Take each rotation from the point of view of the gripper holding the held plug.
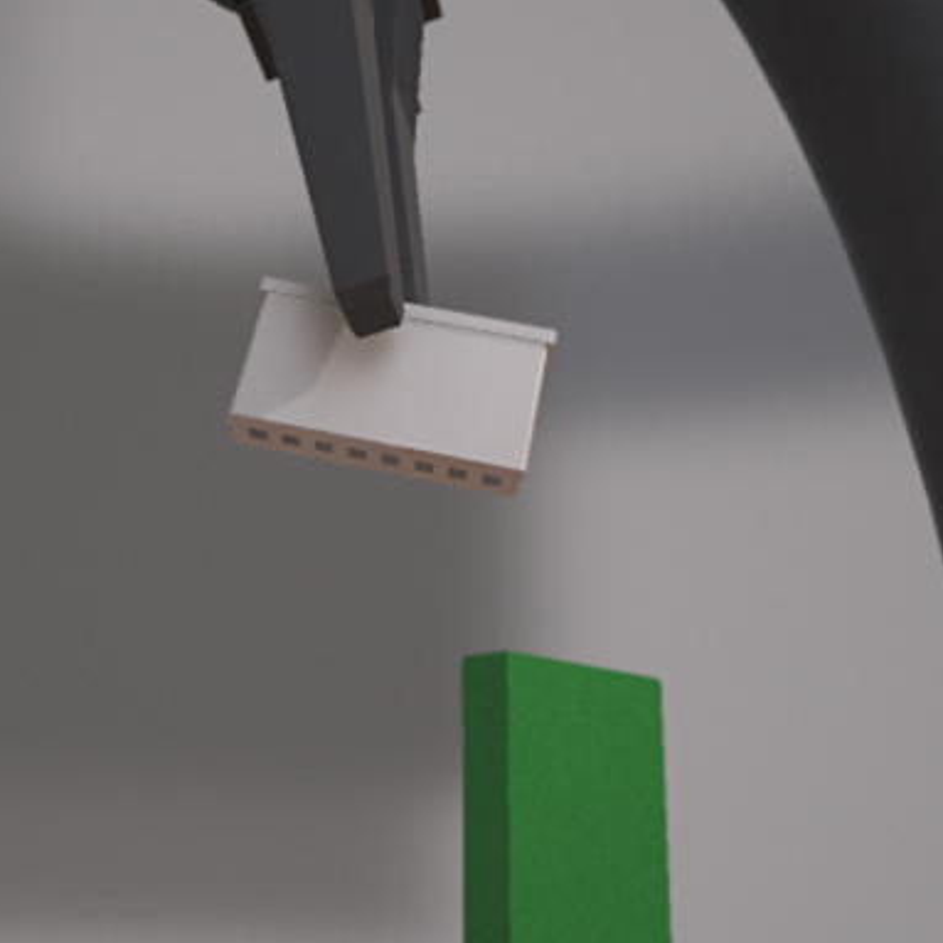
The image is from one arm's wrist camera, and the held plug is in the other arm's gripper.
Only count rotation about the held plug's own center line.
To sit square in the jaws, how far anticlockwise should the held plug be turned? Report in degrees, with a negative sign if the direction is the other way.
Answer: -20
